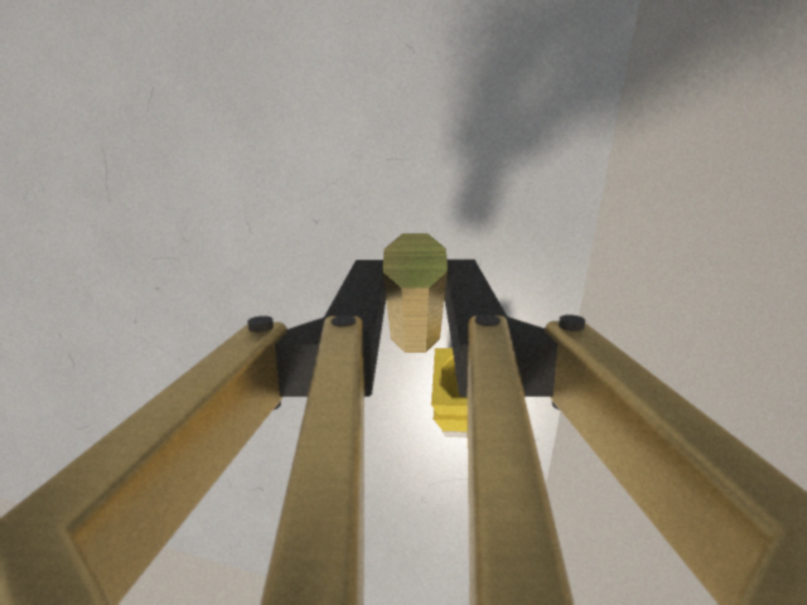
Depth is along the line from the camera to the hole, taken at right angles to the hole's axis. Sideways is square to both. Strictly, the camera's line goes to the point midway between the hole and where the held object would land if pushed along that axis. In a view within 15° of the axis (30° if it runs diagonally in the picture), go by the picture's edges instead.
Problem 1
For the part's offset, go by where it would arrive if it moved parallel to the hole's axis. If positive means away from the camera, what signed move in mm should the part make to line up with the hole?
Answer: -6.1 mm

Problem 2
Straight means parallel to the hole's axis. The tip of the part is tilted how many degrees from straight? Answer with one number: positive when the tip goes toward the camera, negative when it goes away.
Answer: -6°

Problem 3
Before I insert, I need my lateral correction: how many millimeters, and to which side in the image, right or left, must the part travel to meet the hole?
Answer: 6.5 mm, right

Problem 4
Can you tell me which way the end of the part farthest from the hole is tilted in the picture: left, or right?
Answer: Right

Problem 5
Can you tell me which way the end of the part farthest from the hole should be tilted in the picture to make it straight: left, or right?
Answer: Left

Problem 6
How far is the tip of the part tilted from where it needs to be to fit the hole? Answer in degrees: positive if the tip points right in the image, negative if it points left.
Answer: -12°
